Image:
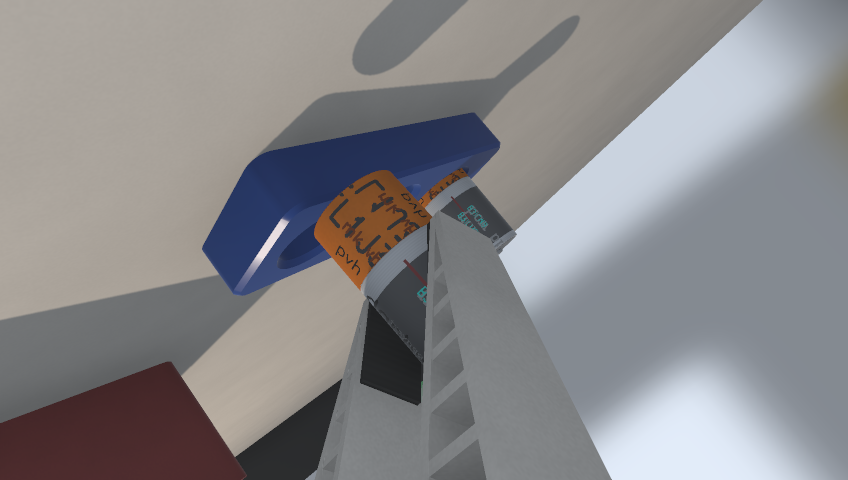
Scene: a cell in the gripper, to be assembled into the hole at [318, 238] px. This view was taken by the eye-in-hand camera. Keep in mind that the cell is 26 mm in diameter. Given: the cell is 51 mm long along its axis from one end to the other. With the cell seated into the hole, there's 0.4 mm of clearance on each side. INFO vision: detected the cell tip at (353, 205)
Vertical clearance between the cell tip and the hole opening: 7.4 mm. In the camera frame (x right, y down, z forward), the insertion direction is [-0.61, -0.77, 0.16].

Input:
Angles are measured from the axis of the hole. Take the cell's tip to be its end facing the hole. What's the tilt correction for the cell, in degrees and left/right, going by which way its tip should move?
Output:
3° right

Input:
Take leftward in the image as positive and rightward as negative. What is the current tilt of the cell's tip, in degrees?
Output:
3°

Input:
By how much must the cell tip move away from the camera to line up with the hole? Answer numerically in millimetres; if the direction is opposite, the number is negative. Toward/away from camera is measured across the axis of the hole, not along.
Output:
30.3

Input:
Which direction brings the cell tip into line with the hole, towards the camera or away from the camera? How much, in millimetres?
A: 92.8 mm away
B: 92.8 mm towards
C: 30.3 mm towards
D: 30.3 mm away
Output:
D

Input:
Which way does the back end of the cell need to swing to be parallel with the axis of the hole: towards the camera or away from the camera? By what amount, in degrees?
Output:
4° away

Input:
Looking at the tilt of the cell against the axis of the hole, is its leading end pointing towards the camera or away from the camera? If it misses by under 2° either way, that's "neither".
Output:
away

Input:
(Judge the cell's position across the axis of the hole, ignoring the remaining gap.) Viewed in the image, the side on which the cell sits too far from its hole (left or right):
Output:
Right

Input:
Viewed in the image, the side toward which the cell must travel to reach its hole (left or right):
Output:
Left
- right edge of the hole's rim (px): (352, 213)
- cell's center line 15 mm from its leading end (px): (390, 247)
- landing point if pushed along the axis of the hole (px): (337, 184)
